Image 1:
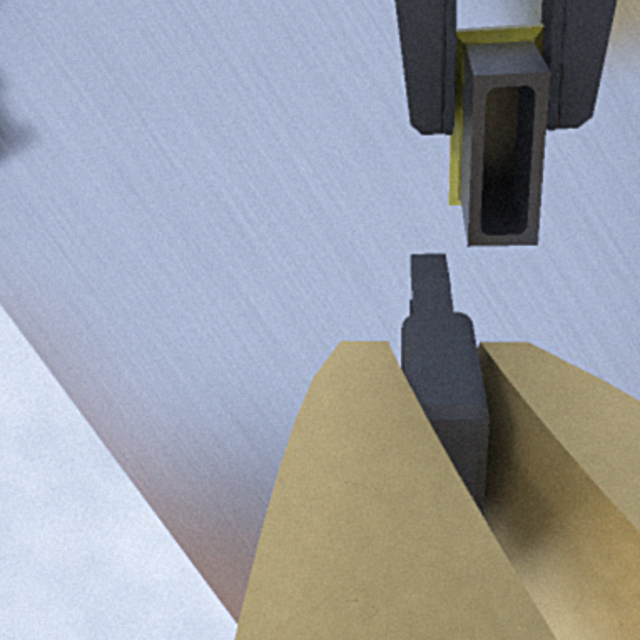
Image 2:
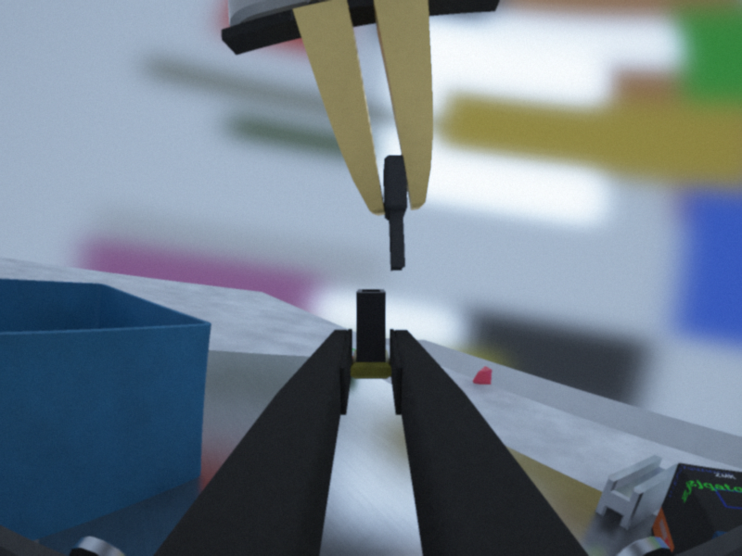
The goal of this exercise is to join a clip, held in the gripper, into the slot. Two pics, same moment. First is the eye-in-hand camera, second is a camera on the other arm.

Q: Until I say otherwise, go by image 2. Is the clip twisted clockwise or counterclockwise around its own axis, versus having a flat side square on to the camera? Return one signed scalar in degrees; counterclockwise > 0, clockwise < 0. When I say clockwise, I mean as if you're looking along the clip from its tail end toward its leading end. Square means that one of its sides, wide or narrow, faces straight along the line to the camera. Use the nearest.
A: +4

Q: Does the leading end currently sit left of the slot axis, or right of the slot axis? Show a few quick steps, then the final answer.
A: Leading end at [397, 268], slot at [370, 290]
Gap along the axis ≈ 6.7 mm
Pushed straight in, it lands at [397, 288]
Its miss has a component of 26.4 px right
Scale that way ≈ 3.07 px/mm
Offset = 26.4 / 3.07 = 8.6 mm
=> right

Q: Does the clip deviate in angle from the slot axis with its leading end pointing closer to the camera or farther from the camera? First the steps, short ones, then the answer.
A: If it were straight, the clip would be seen about 90° from end-on
It's seen about 95° from end-on
Its tail end leans 95 - 90 = 5° farther from the camera, so its leading end points closer to the camera
=> closer

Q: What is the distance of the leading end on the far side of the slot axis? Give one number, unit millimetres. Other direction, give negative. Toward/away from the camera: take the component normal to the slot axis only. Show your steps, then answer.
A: Image 2: leading end at [397, 268], slot at [370, 290]
Image 1: leading end at [426, 309], slot at [507, 163]
Let g be the gap along the axis, d the offset away from image 2's camera, and s the offset to the right in image 2
s ≈ 8.6 mm
In image 2 it looks 7.4 mm out along the axis: 1.0 g + 0.05 d = 7.4
In image 1 it looks 13.7 mm out along the axis: 0.29 g + 0.9 d - 0.33 s = 13.7
Solving: g = 6.6 mm, d = 16.3 mm
=> +16.3

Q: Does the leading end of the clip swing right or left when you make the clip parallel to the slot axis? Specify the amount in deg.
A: 2° left

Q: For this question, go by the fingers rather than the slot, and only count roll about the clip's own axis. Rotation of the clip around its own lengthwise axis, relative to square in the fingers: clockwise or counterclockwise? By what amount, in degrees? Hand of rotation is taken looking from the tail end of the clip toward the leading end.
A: 5° counterclockwise
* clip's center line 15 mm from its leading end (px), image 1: [432, 373]
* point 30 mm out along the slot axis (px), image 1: [533, 250]
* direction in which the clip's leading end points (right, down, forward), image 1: [0.16, -0.54, 0.83]
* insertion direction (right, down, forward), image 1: [0.20, -0.47, 0.86]
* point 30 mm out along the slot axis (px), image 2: [370, 193]
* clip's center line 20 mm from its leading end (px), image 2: [395, 212]
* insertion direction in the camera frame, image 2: [0.00, 1.00, 0.02]
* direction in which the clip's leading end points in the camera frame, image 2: [0.03, 1.00, -0.07]
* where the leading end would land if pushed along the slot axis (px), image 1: [425, 288]
